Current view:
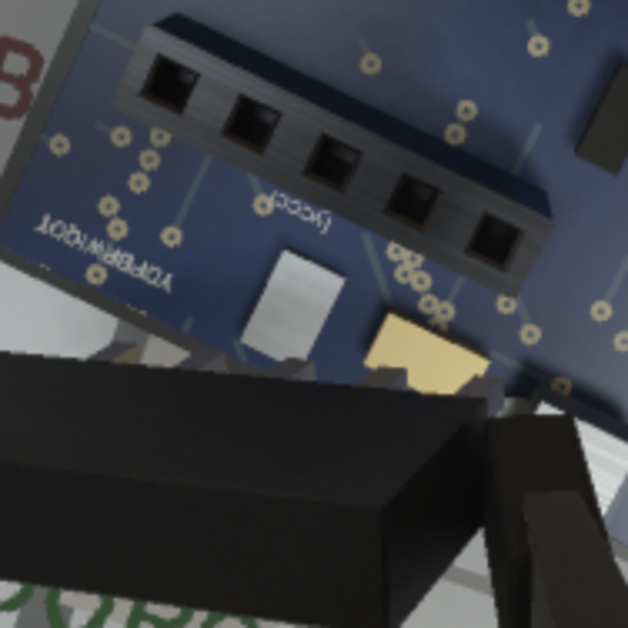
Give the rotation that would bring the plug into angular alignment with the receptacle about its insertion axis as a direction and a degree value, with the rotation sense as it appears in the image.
clockwise 27 deg
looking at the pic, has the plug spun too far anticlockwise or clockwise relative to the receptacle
anticlockwise
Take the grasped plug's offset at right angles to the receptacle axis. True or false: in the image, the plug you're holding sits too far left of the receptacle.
True
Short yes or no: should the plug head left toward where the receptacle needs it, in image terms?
No
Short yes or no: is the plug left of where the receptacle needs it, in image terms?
Yes
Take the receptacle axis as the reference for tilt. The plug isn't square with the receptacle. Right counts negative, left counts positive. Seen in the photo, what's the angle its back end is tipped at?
18°
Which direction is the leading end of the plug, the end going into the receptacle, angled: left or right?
right
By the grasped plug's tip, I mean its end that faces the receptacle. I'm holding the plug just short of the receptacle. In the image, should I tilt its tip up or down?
Down
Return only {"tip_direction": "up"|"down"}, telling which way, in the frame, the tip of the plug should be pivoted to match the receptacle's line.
{"tip_direction": "down"}
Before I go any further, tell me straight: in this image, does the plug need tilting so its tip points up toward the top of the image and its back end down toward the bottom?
No
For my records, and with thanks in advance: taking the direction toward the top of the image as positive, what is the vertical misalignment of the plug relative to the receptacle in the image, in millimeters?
-15 mm
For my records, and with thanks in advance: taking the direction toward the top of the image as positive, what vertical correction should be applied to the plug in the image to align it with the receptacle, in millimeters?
+15 mm
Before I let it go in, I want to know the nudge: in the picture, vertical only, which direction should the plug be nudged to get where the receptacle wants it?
Up
